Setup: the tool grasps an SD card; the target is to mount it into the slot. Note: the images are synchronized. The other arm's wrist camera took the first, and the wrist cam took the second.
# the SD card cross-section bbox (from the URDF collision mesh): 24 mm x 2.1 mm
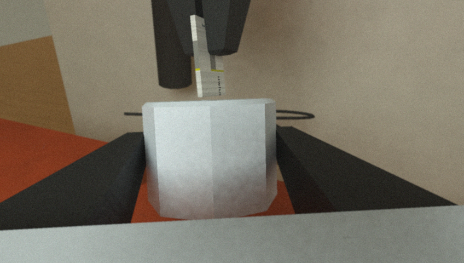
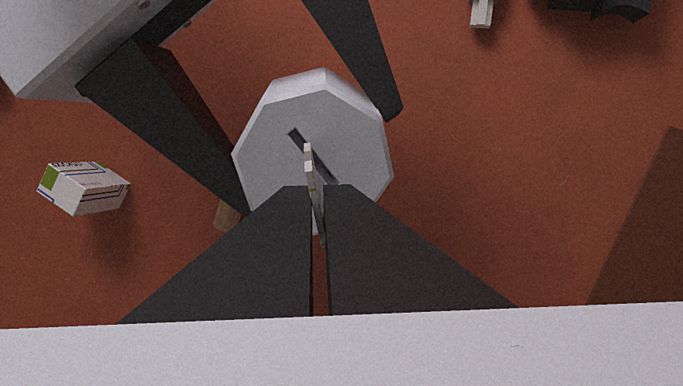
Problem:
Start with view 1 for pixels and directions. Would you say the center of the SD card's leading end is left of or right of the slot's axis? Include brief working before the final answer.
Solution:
Leading end at [212, 96], slot at [205, 100]
Gap along the axis ≈ 1.8 mm
Pushed straight in, it lands at [213, 100]
Its miss has a component of 7.2 px right
Scale that way ≈ 2.31 px/mm
Offset = 7.2 / 2.31 = 3.1 mm
Final answer: Right
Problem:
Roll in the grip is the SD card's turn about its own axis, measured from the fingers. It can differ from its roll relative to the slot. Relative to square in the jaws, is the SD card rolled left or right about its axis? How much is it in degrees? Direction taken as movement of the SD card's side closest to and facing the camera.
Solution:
Right, 10°
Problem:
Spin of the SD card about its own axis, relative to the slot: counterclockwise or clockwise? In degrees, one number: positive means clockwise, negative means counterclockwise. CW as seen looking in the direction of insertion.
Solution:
+26
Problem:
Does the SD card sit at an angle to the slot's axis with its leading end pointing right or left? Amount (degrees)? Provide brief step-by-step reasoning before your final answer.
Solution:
Leading end at [212, 96]
10 mm back along its center line: [210, 72]
If it were straight, that would be at [212, 72]
The difference has a component of 1.2 px left
At about 2.29 px/mm, that's 1.2 / 2.29 = 0.5 mm
Its rear end leans asin(0.5 / 10) = 3° that way, so its leading end points right
Final answer: Right, 3°
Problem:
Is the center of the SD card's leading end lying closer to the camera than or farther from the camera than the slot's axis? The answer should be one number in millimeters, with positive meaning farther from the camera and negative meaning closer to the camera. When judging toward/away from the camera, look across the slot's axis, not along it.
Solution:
+4.1
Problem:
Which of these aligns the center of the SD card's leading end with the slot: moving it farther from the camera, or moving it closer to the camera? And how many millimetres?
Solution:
Closer, 4.1 mm
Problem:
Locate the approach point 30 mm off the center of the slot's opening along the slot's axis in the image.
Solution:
[202, 27]
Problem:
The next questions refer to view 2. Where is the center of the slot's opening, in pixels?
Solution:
[313, 159]
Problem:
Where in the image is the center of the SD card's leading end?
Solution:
[313, 175]
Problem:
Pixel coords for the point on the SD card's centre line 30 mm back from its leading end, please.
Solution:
[316, 207]
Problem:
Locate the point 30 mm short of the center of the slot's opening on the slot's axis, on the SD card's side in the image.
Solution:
[312, 192]
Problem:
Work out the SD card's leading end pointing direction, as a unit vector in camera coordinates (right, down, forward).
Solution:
[-0.08, -0.35, 0.93]
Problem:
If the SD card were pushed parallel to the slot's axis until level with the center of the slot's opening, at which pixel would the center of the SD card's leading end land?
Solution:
[313, 173]
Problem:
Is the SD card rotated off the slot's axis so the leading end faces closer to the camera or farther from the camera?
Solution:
Farther
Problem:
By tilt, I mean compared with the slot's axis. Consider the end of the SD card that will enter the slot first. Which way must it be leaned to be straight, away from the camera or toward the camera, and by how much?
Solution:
Toward the camera, 2°
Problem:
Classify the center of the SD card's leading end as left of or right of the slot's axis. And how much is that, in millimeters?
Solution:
Right, 0.2 mm
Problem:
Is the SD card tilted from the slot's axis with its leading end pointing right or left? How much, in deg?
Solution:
Left, 2°
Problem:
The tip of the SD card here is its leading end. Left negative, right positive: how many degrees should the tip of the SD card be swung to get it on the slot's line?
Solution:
2°
